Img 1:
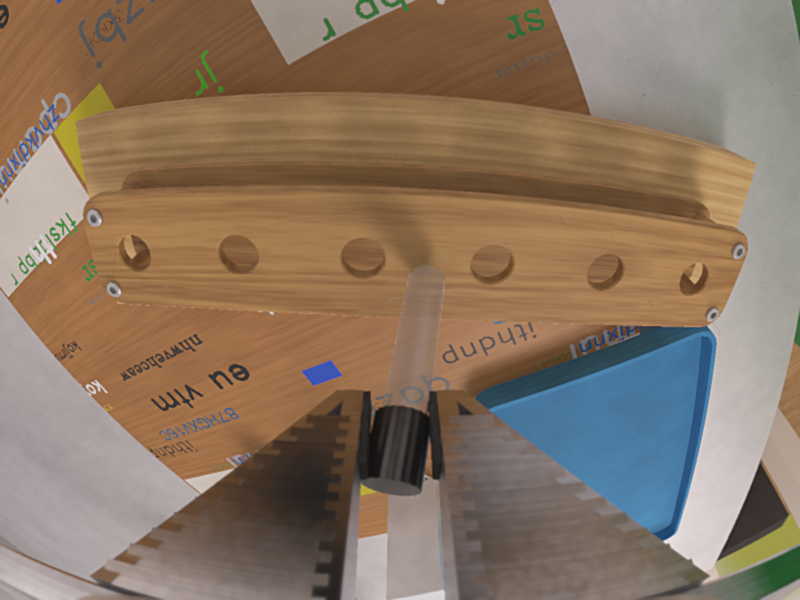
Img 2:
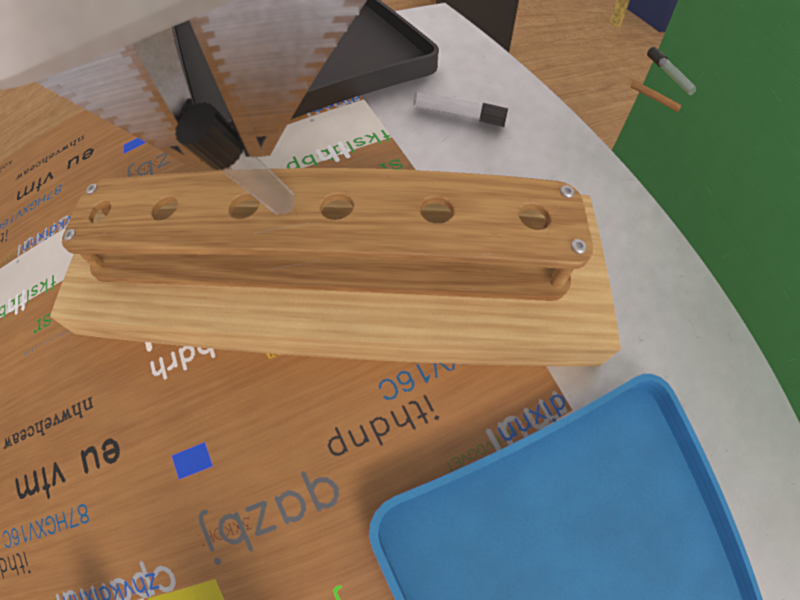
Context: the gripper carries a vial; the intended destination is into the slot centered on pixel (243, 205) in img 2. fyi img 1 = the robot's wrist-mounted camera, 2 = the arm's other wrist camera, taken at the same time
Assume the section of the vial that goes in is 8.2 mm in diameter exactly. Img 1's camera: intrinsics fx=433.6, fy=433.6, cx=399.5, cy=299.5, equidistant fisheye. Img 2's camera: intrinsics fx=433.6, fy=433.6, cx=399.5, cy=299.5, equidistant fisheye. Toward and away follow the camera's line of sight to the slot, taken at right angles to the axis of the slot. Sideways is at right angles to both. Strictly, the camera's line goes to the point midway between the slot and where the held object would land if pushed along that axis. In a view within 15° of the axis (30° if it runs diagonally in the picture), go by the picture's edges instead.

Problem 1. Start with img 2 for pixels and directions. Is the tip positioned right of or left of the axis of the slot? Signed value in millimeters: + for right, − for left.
11.8
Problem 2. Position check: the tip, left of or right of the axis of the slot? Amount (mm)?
11.8 mm right
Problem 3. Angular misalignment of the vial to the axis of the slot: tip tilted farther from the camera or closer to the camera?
farther
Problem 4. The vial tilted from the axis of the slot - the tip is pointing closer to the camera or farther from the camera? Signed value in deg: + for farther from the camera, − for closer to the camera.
12
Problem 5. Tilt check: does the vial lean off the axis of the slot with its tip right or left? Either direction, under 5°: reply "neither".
right
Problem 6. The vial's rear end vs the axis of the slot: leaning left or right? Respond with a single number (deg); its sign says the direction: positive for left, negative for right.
16
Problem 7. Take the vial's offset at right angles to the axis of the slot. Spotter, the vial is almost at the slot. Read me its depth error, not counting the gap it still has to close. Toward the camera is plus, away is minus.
+9.0 mm
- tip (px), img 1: [427, 276]
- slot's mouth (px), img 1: [362, 258]
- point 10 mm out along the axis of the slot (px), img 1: [359, 280]
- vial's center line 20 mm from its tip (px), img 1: [414, 351]
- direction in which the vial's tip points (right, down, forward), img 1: [0.16, -0.76, 0.63]
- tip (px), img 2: [283, 202]
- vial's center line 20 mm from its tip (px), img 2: [253, 175]
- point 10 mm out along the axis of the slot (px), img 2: [234, 184]
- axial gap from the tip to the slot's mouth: 3.6 mm
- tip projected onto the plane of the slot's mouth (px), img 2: [286, 210]
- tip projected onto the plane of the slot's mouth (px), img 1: [426, 269]
